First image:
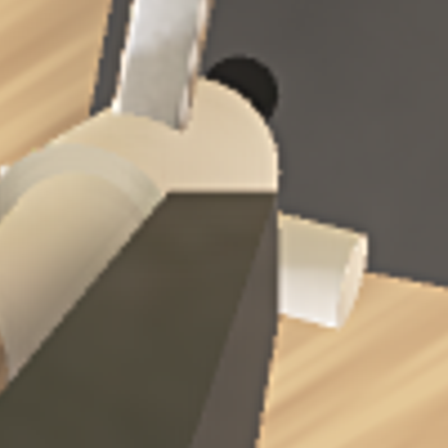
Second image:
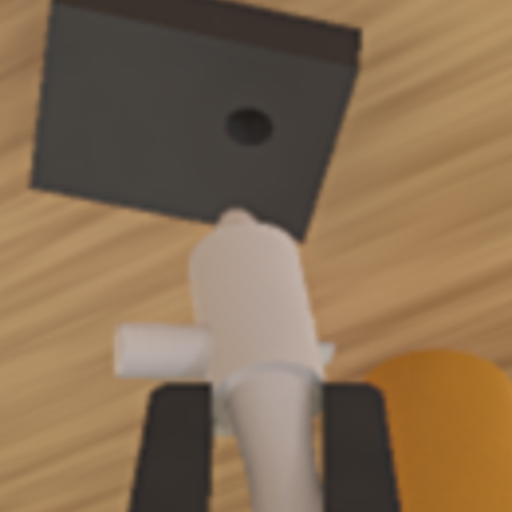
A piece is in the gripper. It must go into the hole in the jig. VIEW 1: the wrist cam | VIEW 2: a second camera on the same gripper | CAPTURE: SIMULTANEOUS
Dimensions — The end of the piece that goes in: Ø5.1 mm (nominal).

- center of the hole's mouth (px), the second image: [248, 127]
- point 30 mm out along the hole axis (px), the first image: [191, 201]
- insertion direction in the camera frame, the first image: [-0.05, -0.16, 0.99]
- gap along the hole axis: 15.9 mm
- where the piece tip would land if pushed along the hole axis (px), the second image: [246, 127]
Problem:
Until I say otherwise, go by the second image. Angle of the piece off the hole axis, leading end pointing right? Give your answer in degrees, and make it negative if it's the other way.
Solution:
-11.8
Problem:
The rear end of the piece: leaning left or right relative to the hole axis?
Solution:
right
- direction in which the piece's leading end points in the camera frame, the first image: [0.15, -0.14, 0.98]
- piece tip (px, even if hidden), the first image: [221, 144]
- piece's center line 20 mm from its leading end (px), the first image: [115, 221]
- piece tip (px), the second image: [235, 221]
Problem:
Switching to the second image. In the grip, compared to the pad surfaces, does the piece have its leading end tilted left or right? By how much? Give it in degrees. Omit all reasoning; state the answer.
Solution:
8.7 degrees left
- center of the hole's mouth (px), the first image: [239, 94]
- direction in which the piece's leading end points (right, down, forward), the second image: [-0.15, -0.75, 0.65]
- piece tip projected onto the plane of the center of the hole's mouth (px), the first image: [243, 93]
